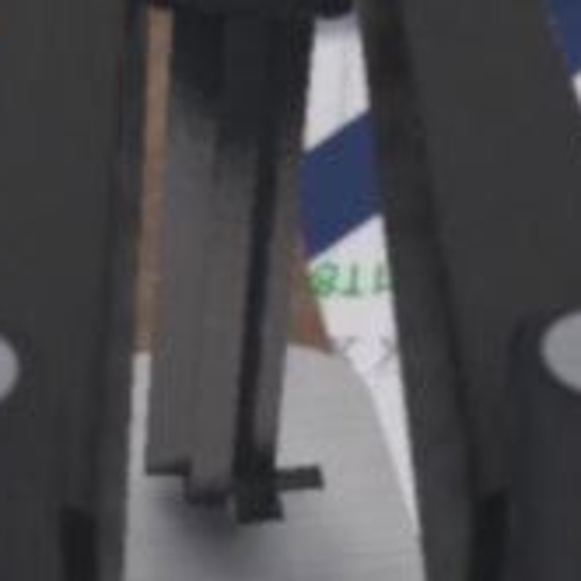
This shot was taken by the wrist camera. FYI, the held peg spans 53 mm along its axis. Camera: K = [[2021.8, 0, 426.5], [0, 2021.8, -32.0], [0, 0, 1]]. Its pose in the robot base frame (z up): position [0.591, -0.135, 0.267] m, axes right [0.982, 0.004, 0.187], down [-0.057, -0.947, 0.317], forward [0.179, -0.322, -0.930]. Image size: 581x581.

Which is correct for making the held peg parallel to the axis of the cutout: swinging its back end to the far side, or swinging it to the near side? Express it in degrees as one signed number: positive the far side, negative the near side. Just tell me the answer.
3.2
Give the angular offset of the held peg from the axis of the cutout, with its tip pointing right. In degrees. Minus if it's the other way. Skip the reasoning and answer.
-5.4
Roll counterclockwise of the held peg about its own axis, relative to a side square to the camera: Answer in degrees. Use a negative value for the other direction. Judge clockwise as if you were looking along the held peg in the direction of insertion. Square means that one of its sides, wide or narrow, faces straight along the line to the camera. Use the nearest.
2.3
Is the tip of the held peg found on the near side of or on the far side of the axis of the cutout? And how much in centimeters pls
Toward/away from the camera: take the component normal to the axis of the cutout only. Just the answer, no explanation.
0.1 cm to the far side
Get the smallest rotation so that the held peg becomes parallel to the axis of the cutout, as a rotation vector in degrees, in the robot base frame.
[-4, 0, 5]
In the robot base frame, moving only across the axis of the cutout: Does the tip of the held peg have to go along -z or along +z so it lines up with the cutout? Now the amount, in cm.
0.1 cm +z
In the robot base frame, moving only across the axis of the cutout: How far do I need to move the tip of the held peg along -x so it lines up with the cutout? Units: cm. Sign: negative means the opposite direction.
-0.3
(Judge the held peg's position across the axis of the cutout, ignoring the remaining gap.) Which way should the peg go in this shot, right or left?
It should go right.
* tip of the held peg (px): (208, 469)
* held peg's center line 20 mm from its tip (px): (228, 212)
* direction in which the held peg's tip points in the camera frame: [-0.10, 0.93, 0.36]
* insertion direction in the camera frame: [0.00, 0.95, 0.32]
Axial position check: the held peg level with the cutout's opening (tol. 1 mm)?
yes
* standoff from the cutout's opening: 0.1 cm
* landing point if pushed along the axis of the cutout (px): (209, 477)
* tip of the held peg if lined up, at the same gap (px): (254, 475)
